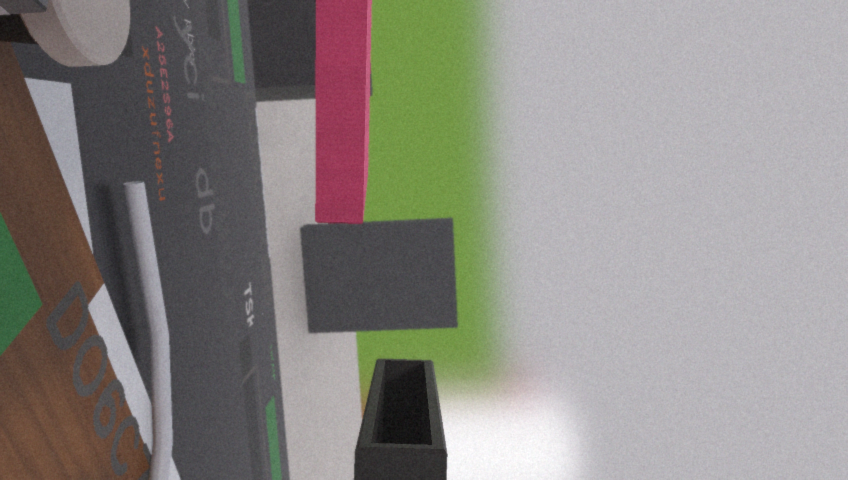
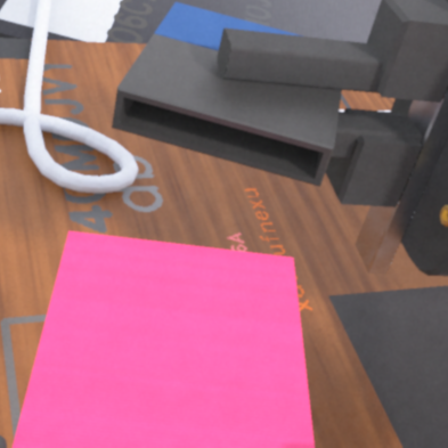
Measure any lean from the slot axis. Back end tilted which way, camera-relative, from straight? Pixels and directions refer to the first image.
Toward the camera.

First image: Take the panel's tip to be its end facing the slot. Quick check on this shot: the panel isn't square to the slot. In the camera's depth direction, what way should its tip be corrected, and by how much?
Toward the camera, 11°

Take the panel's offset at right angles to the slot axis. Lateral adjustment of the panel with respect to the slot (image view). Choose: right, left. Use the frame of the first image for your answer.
Right
